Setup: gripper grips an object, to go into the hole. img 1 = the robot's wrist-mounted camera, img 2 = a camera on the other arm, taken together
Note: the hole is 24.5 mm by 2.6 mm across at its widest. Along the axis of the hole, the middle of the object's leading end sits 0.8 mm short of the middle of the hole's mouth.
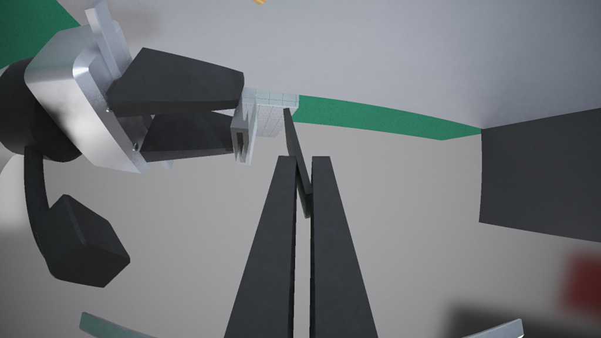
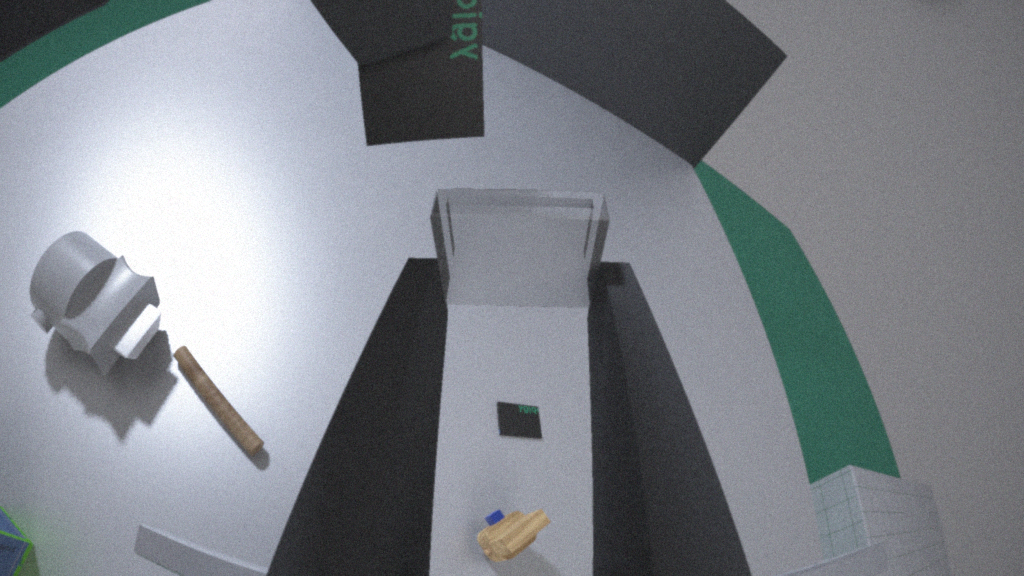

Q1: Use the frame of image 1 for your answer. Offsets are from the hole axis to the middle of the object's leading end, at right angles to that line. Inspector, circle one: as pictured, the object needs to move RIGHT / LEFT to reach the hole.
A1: Left
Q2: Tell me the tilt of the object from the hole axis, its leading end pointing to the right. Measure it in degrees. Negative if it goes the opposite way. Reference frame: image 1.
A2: -16.2
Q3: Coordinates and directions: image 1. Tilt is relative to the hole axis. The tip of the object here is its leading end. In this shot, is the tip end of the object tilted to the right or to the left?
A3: It's tilted to the left.
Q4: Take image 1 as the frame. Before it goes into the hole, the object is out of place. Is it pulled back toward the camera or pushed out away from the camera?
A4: Pulled back
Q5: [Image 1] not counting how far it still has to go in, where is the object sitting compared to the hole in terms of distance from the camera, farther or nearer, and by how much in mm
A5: nearer, 20.7 mm
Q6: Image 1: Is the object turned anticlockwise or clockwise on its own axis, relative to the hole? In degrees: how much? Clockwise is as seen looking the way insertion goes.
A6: 8.8 degrees anticlockwise
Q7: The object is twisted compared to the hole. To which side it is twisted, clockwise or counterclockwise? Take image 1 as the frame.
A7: Counterclockwise
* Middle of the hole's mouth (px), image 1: (241, 148)
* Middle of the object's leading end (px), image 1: (287, 128)
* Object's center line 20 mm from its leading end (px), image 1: (299, 175)
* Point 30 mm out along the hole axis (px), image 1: (229, 213)
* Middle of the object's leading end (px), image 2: (425, 139)
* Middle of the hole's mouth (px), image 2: (520, 201)
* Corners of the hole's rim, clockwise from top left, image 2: (448, 195), (592, 198), (594, 208), (445, 205)
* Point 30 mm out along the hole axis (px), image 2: (523, 22)
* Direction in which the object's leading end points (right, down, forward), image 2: [0.00, 0.83, 0.56]
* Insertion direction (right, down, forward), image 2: [0.00, 0.64, 0.77]
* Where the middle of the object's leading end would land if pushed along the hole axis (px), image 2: (425, 143)
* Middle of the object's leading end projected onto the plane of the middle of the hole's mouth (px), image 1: (287, 126)
